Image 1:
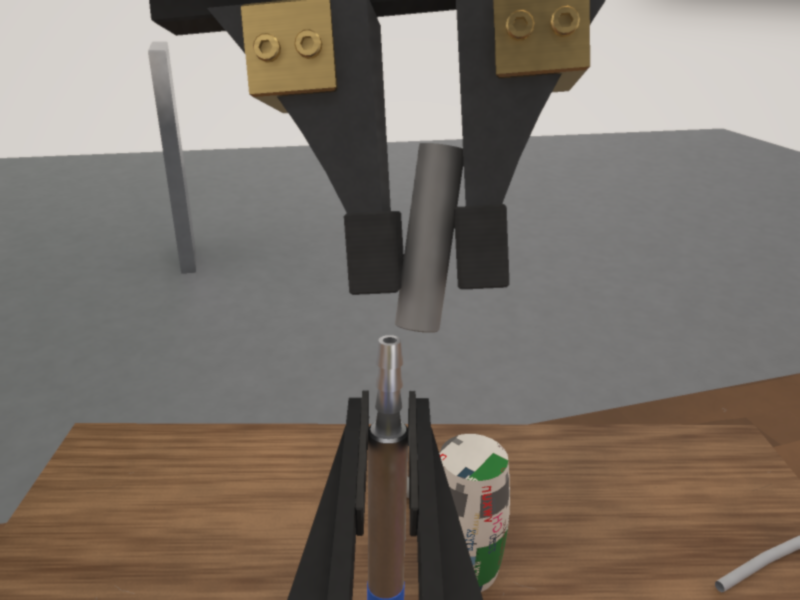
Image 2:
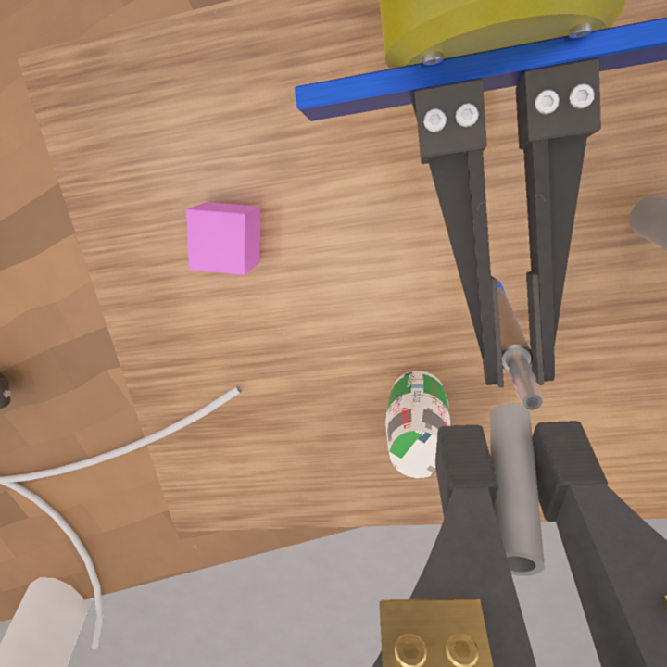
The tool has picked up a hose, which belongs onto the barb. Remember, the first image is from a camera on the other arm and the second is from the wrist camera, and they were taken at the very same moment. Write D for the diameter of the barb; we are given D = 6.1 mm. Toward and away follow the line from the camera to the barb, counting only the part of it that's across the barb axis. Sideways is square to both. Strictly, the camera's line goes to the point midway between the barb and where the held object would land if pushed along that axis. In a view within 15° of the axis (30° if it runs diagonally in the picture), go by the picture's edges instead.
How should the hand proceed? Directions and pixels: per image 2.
Swing the hose's back end 10° to the right and 14° nearer to the camera, pivoting on its leading end. Shift the hose 6 mm to the right and 1 mm nearer to the camera. Then slide it straight on.
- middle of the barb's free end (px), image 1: (389, 340)
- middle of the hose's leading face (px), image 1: (417, 327)
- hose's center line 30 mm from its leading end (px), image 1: (436, 187)
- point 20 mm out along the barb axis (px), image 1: (391, 251)
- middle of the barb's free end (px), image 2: (532, 402)
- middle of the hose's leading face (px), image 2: (509, 415)
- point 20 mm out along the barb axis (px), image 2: (551, 452)
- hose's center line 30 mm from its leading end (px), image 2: (516, 525)
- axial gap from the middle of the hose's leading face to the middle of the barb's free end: 2 mm
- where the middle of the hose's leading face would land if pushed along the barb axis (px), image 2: (508, 410)
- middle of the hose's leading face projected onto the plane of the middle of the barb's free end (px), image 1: (416, 336)
